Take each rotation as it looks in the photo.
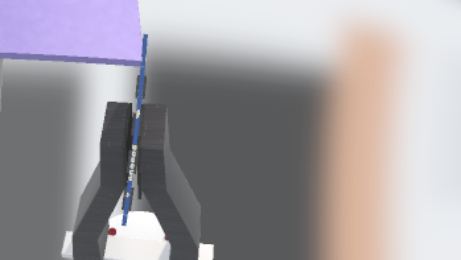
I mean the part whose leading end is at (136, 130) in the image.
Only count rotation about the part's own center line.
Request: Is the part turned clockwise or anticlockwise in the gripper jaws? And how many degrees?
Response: Clockwise, 4°
